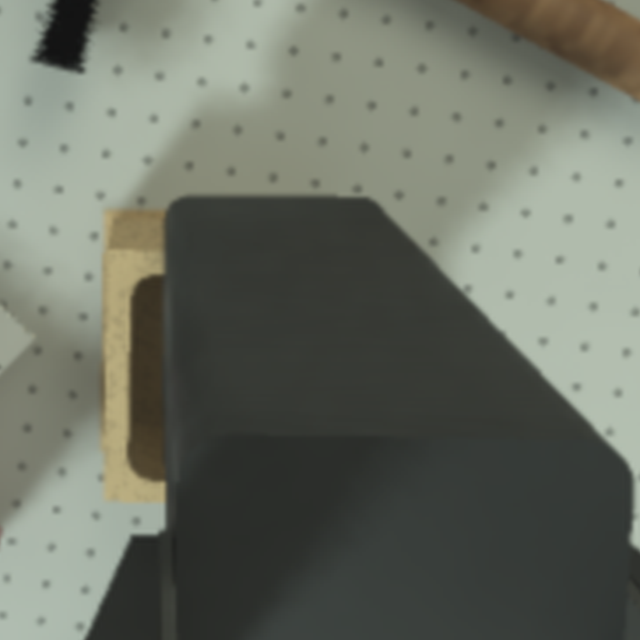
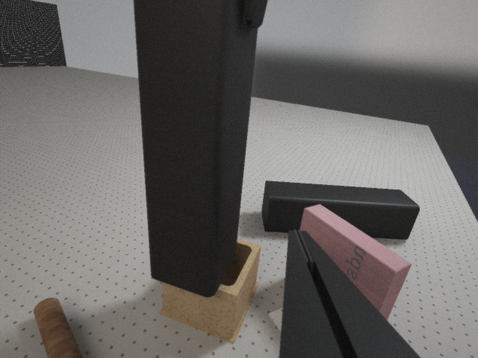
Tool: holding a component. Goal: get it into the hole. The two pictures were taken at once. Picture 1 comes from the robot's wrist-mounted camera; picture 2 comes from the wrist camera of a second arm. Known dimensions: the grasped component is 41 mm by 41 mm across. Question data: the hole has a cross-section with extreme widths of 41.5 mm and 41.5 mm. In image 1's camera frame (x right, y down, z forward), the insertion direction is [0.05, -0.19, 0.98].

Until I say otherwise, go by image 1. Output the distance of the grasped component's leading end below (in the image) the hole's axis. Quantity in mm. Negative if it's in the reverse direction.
-16.4
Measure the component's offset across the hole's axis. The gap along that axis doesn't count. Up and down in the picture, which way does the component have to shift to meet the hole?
Down
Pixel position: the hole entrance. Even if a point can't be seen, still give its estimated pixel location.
(236, 381)
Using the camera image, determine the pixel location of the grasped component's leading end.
(272, 303)
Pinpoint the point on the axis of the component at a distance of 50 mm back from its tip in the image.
(297, 373)
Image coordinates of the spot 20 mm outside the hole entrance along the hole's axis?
(242, 410)
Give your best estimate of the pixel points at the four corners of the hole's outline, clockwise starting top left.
(130, 273), (349, 278), (339, 486), (126, 480)
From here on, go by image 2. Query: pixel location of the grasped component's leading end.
(195, 264)
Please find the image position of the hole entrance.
(215, 256)
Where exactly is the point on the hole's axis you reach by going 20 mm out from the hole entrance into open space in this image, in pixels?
(216, 232)
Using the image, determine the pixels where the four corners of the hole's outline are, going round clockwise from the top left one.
(201, 231), (253, 247), (232, 288), (171, 266)
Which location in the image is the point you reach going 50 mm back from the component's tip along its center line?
(197, 194)
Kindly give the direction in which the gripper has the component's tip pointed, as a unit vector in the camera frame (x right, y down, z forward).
[-0.08, 0.90, 0.42]
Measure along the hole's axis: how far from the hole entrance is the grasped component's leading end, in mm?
4.0 mm
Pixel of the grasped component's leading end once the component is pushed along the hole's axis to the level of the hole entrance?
(195, 269)
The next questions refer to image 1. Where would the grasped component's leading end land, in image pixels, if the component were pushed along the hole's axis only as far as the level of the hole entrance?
(270, 298)
